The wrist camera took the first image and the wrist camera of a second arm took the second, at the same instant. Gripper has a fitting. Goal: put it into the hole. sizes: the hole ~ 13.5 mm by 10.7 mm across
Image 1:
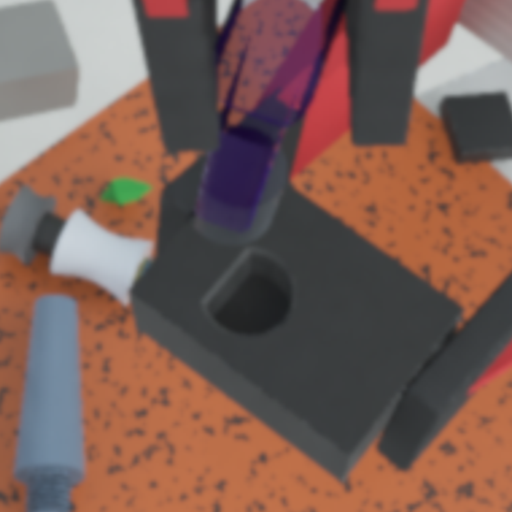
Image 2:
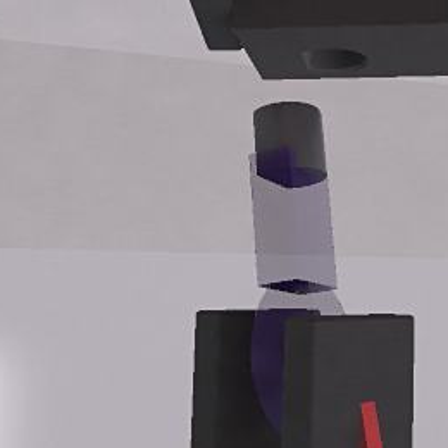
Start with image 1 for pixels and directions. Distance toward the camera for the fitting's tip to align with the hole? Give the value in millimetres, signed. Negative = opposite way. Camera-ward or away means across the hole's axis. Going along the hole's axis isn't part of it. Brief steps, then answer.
Image 1: tip at (229, 207), hole at (248, 291)
Image 2: tip at (285, 114), hole at (330, 61)
Let g be the gap along the axis, d the offset away from image 1's camera, and s the offset to the right in image 1
s ≈ -2.9 mm
In image 1 it looks 12.1 mm out along the axis: 0.38 g + 0.92 d + 0.02 s = 12.1
In image 2 it looks 9.3 mm out along the axis: 0.95 g - 0.22 d - 0.21 s = 9.3
Solving: g = 11.1 mm, d = 8.6 mm
Final answer: +8.6
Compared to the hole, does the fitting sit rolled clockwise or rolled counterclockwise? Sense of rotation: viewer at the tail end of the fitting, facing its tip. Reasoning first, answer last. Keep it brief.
Across its tip, its midline runs from (198, 195) to (260, 218)
Matched to the hole, that would run from (203, 187) to (254, 227)
So it's rolled about 20° counterclockwise
Final answer: counterclockwise
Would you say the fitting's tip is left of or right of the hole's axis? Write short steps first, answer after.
Tip at (229, 207), hole at (248, 291)
Gap along the axis ≈ 11.1 mm
Pushed straight in, it lands at (229, 240)
Its miss has a component of 18.9 px left
Scale that way ≈ 6.59 px/mm
Offset = 18.9 / 6.59 = 2.9 mm
Final answer: left
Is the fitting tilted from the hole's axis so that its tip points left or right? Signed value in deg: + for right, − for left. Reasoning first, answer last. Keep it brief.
Tip at (229, 207)
30 mm back along its center line: (263, 90)
If it were straight, that would be at (227, 96)
The difference has a component of 35.6 px right
At about 8.18 px/mm, that's 35.6 / 8.18 = 4.4 mm
Its tail end leans asin(4.4 / 30) = 8° that way, so its tip points left
Final answer: -8
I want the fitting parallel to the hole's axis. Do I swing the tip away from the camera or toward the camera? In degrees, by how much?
away, 2°
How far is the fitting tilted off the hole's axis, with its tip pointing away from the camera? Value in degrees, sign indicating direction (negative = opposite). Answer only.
-2
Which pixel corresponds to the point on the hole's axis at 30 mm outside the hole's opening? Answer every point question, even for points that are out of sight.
(250, 201)
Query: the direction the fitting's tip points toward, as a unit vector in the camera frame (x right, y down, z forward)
[-0.17, 0.36, 0.92]
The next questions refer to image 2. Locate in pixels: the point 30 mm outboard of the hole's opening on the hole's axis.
(330, 222)
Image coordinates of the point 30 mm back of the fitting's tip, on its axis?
(298, 281)
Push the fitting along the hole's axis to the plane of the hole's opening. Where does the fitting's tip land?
(285, 54)
